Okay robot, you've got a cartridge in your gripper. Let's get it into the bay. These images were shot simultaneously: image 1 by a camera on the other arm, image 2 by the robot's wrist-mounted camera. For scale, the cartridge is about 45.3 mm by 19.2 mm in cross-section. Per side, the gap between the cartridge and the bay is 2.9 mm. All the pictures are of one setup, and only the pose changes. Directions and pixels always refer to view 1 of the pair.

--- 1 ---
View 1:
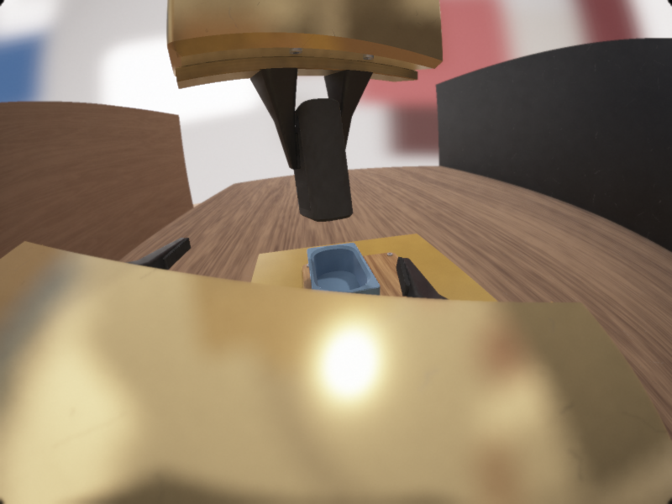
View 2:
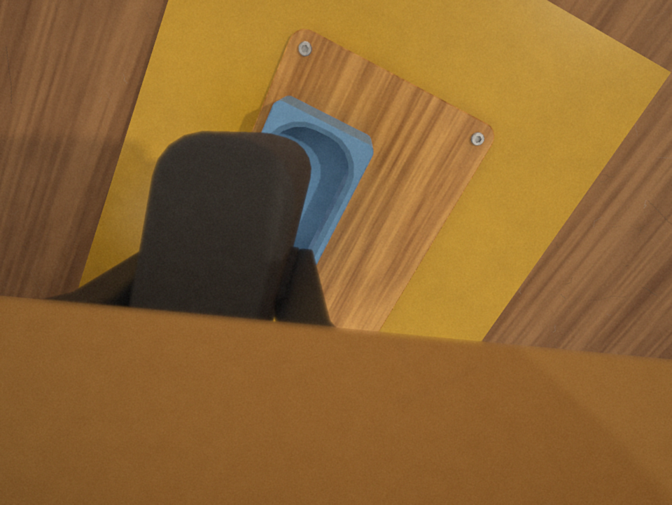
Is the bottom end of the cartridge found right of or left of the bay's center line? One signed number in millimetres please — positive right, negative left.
-4.9
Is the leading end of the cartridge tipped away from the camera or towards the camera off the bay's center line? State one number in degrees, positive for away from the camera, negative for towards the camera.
-8
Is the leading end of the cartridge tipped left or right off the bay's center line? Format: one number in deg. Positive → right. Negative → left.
2
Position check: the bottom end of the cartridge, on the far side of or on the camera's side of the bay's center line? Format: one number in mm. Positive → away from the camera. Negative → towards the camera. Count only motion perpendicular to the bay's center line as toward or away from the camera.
2.2
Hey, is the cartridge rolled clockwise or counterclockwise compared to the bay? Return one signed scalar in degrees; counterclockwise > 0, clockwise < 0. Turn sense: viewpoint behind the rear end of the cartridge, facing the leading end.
11
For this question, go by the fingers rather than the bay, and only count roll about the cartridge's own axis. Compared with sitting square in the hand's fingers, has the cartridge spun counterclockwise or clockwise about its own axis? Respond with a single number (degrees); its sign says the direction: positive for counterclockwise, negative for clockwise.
-10

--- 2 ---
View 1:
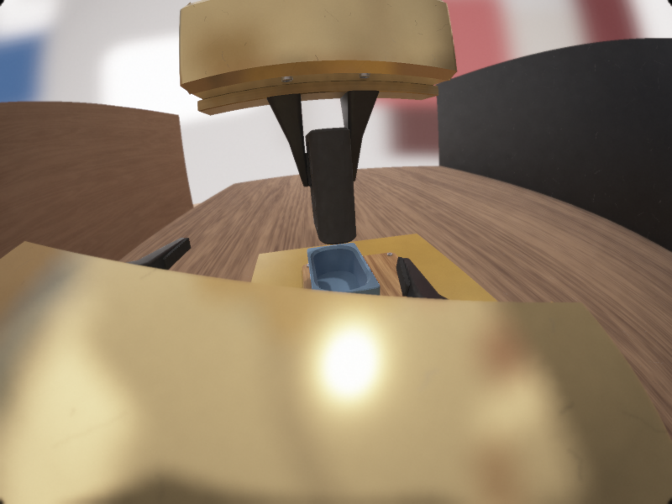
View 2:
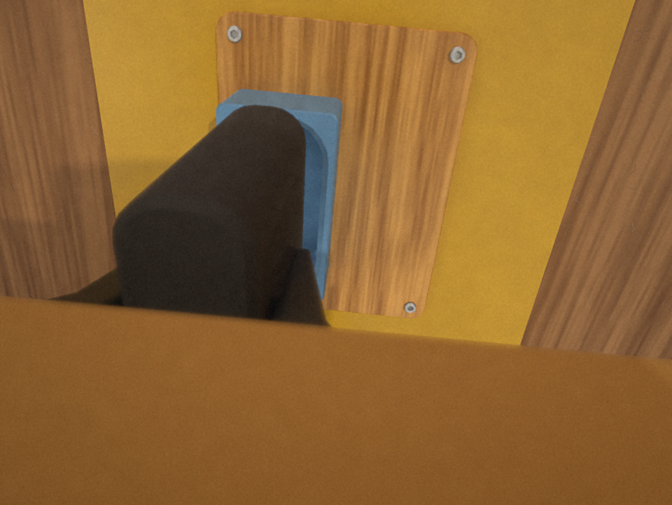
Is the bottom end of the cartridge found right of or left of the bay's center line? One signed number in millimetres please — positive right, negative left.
-0.8
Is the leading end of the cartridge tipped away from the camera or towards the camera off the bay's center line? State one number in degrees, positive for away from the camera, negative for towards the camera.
0
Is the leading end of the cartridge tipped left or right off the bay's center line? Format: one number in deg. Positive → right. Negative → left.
0
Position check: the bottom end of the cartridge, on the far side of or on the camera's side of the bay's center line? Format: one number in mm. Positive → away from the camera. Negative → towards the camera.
10.6
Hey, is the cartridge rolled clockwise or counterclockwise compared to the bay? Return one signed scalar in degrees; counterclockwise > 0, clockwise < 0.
1
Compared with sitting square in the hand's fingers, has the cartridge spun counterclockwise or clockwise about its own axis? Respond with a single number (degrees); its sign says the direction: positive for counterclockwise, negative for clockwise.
0

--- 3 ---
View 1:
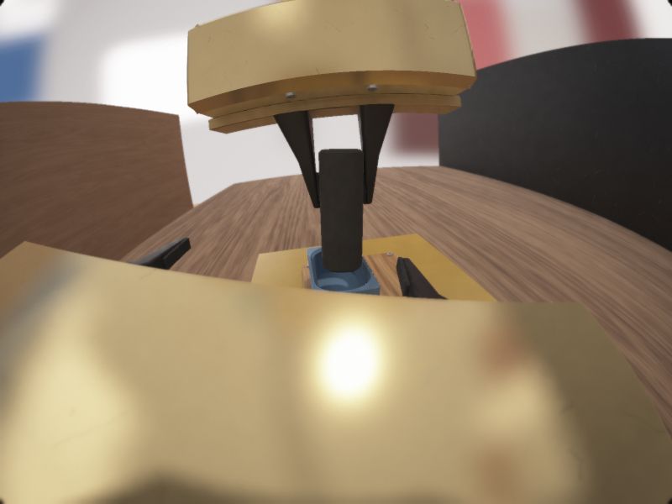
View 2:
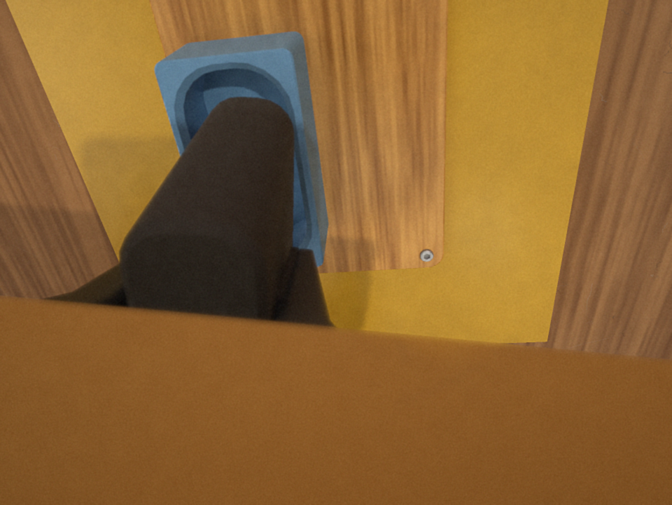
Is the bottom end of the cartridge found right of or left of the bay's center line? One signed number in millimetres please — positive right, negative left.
2.8
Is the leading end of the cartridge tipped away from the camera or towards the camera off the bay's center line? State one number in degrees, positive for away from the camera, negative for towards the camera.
-1
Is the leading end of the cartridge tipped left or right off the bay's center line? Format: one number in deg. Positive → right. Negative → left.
-3
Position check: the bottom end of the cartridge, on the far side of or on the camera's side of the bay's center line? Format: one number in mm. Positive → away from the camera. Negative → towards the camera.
-0.6
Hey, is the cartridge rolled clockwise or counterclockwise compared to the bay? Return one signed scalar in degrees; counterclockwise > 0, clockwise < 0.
-10
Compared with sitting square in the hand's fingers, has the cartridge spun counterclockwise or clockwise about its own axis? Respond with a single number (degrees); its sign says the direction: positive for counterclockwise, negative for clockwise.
0

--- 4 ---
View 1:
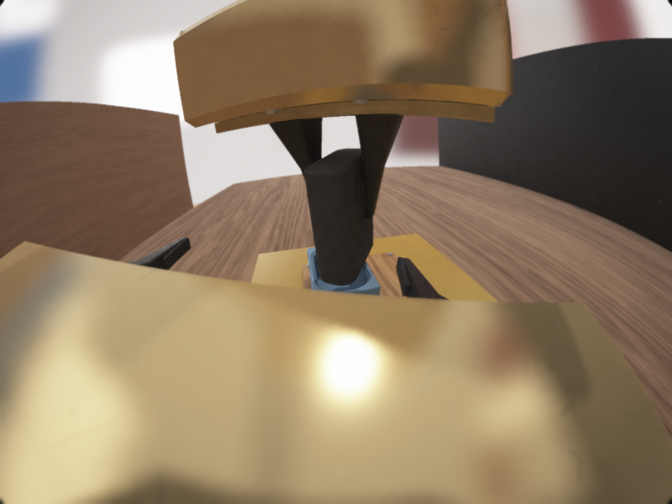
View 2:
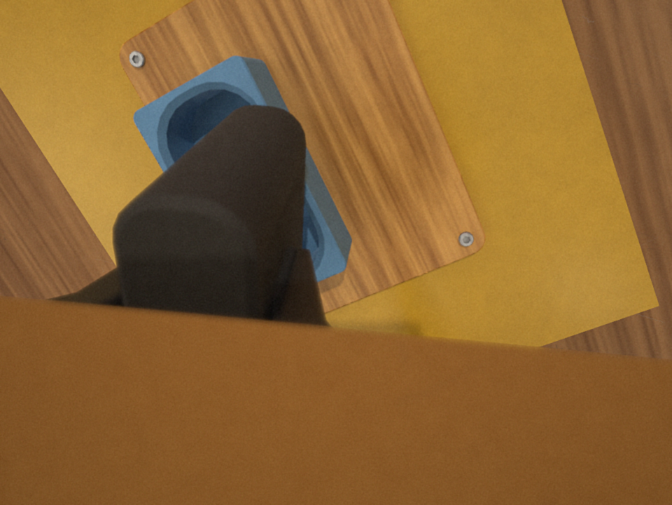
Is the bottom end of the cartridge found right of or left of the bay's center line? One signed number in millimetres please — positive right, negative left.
6.2
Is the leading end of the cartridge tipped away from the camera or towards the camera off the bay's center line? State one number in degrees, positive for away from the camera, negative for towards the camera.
9
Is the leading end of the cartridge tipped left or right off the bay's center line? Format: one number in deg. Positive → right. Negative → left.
1
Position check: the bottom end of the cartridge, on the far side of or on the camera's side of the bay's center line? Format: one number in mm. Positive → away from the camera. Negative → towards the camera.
-2.4
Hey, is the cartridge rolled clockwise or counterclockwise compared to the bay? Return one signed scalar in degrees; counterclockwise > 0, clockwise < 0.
-31
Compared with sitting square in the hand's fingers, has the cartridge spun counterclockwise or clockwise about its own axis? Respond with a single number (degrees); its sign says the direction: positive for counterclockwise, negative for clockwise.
0

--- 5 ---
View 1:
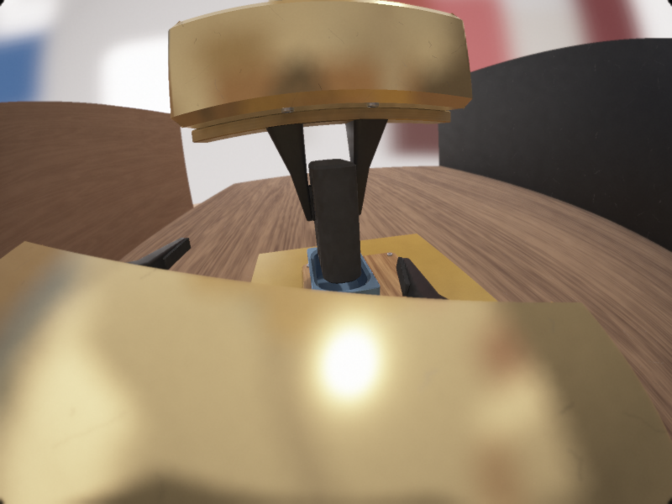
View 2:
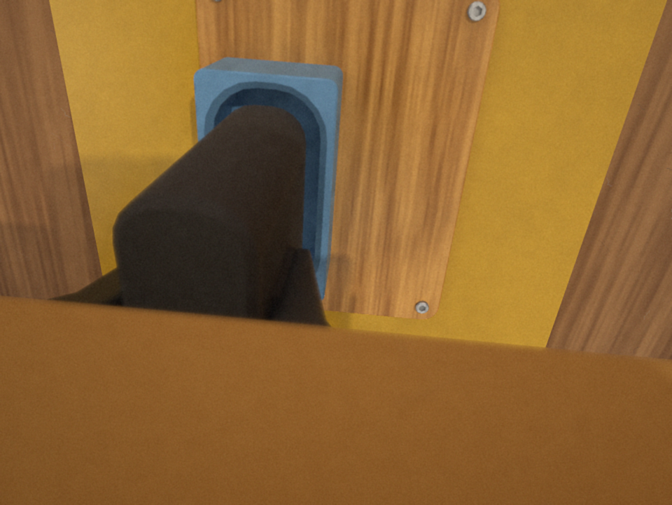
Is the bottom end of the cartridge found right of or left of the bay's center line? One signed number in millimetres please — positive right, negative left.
0.0
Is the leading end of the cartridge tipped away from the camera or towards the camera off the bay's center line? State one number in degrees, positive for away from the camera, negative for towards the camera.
0
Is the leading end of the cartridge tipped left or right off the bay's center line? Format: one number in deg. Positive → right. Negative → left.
0
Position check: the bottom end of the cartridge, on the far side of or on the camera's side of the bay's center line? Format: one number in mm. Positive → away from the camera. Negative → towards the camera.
0.0
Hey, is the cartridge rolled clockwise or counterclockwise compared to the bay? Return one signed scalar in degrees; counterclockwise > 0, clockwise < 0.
0
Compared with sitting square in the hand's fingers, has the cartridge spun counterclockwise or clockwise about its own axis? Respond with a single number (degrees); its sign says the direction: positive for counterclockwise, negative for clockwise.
0

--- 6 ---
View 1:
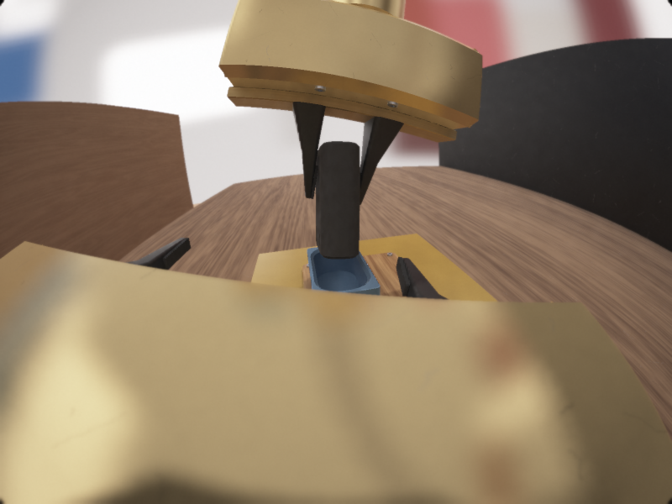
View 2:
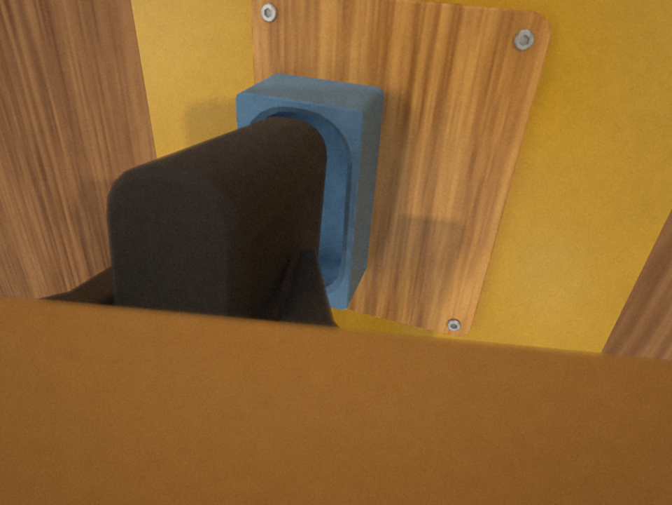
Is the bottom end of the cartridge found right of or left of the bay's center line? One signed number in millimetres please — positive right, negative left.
-0.6
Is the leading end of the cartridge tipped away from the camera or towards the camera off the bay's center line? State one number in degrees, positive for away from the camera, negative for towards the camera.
-12
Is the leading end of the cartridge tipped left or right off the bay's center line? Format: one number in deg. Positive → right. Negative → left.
-5
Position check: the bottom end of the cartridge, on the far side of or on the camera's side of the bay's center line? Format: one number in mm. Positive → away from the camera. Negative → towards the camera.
3.6
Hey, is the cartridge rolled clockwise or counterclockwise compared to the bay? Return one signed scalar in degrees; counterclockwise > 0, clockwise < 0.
0
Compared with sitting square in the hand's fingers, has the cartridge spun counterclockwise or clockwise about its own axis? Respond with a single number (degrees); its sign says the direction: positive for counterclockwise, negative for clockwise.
-1
